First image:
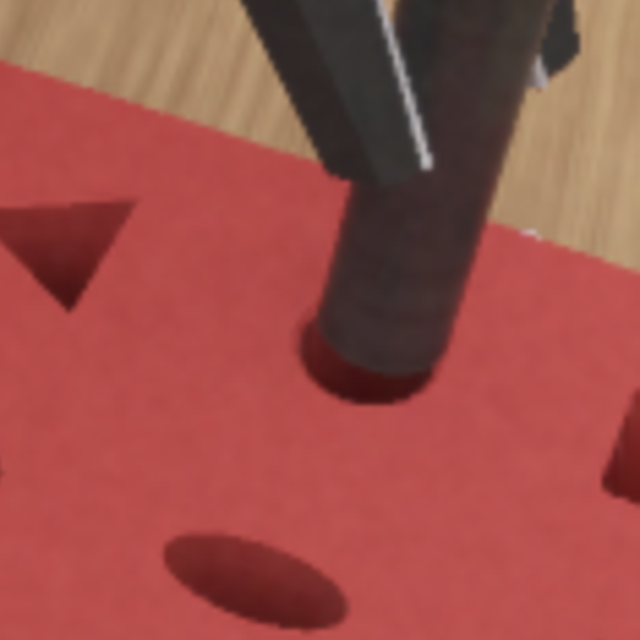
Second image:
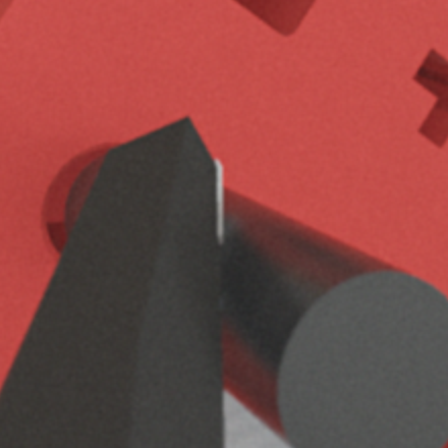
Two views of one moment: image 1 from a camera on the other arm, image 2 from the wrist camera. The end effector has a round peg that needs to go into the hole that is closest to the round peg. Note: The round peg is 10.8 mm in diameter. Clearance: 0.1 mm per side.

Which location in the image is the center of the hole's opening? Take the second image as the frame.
(109, 212)
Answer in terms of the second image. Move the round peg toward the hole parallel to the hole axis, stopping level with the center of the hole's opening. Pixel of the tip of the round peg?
(115, 202)
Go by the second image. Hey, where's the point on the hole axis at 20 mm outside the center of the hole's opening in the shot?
(208, 294)
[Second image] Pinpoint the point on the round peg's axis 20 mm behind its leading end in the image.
(209, 266)
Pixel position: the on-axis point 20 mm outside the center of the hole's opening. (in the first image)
(397, 172)
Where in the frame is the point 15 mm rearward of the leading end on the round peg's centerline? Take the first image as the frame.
(424, 180)
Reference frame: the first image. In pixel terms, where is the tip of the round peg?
(383, 325)
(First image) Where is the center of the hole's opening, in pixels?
(368, 346)
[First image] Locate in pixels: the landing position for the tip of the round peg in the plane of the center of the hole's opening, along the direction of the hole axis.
(379, 350)
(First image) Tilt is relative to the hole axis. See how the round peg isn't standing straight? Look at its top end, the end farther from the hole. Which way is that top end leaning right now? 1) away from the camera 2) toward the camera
1
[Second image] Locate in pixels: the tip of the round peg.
(127, 212)
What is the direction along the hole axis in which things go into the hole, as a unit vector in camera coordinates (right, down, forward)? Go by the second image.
[-0.43, -0.17, 0.89]
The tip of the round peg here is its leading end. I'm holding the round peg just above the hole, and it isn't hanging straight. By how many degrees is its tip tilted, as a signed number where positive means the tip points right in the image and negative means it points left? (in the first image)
-4°
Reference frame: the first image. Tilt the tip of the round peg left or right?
Right
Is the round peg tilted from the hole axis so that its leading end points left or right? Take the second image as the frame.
Right
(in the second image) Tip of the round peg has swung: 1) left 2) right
2
